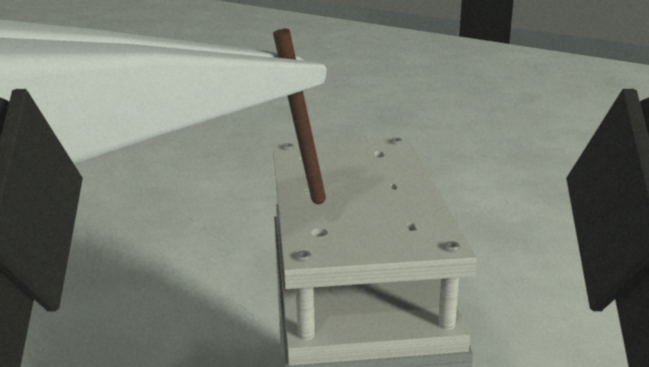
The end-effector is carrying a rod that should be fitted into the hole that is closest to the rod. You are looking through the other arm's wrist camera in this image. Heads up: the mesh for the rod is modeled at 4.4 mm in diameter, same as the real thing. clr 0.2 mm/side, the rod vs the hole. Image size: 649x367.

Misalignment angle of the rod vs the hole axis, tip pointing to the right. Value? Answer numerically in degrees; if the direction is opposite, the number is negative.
10
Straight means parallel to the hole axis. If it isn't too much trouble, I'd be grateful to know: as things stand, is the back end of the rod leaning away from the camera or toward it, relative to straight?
Toward
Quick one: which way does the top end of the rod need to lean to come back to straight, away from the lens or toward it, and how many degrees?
Away from the lens, 7°
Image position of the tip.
(319, 203)
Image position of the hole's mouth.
(319, 232)
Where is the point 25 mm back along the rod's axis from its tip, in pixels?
(302, 127)
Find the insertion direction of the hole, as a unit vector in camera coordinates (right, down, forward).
[0.02, 0.91, 0.42]
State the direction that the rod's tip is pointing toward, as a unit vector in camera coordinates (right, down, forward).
[0.18, 0.84, 0.52]
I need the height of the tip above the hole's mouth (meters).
0.009 m
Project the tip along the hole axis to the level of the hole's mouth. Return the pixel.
(320, 231)
